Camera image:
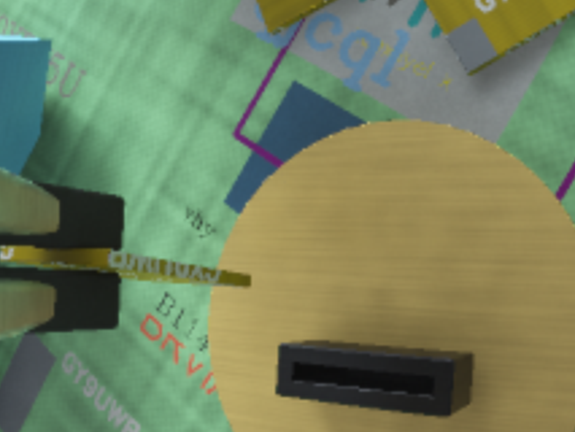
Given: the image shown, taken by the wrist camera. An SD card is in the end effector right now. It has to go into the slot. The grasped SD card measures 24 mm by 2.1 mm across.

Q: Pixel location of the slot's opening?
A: (359, 379)
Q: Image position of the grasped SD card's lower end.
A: (193, 278)
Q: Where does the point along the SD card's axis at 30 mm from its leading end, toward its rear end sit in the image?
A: (60, 257)
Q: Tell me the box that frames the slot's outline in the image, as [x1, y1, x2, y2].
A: [291, 362, 433, 396]
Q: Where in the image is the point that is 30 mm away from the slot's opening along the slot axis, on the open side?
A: (267, 402)
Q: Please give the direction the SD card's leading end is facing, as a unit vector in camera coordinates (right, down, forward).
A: [0.59, 0.15, 0.79]
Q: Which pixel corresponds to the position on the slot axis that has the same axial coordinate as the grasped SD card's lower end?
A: (339, 384)
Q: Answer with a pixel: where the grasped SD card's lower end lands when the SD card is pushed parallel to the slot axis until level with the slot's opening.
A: (219, 279)
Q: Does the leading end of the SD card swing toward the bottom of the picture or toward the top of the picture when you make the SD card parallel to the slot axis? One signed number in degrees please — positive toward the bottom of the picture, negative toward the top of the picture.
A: -4
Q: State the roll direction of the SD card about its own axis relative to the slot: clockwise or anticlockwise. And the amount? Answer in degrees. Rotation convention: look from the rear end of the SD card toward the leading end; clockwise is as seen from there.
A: 0°
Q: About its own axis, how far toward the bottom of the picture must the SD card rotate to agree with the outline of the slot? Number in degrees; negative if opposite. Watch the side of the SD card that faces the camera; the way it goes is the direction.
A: 0
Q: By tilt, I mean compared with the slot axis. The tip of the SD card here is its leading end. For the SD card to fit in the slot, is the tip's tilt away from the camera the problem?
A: No
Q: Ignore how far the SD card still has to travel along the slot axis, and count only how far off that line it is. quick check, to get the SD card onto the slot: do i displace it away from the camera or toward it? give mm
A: toward the camera, 26.1 mm
